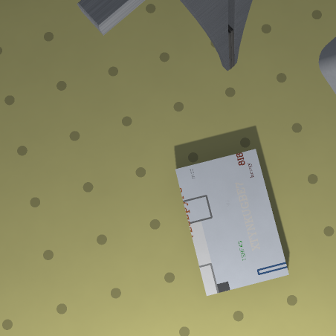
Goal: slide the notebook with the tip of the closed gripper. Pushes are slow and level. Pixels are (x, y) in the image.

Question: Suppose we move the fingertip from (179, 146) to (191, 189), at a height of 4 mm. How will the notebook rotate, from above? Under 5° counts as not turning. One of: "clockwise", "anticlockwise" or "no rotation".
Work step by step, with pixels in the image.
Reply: In the image, it goes mostly down.
The center of mass is at (231, 221).
The push's line passes left of the center of mass.
Pushing down, left of the center of mass, turns it counterclockwise.
Answer: anticlockwise
